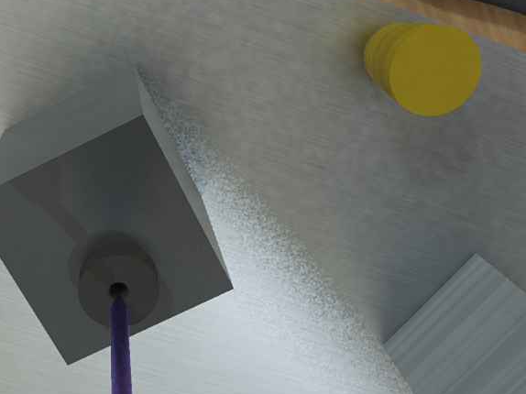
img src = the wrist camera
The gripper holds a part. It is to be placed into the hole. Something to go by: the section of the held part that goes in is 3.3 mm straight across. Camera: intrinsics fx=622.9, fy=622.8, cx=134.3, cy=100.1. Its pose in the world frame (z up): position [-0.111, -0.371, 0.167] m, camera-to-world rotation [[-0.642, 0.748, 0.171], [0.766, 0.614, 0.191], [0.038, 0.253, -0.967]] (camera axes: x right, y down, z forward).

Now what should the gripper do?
It's lined up and straight, so slide it straight in.
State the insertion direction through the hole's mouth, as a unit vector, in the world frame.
[0.00, 0.00, -1.00]
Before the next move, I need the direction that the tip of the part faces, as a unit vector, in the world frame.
[0.00, 0.00, -1.00]
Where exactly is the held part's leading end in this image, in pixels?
(118,295)
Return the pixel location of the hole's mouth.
(118,292)
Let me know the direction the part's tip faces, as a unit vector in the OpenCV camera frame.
[-0.04, -0.25, 0.97]
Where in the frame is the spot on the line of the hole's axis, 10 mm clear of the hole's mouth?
(119,321)
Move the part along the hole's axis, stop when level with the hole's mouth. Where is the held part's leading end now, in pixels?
(118,291)
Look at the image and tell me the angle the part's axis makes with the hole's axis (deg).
0
